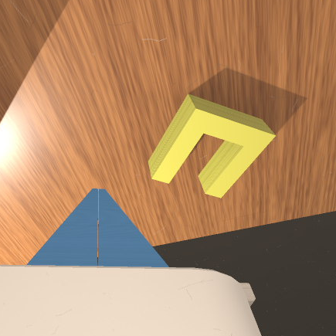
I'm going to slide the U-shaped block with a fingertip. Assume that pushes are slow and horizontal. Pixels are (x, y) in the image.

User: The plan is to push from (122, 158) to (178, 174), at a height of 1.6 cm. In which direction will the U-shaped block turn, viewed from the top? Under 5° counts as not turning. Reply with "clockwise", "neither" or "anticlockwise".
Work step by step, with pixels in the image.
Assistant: In the image, it goes mostly right.
The center of mass is at (209, 144).
The push's line passes below the center of mass.
Pushing right, below the center of mass, turns it counterclockwise.
Answer: anticlockwise
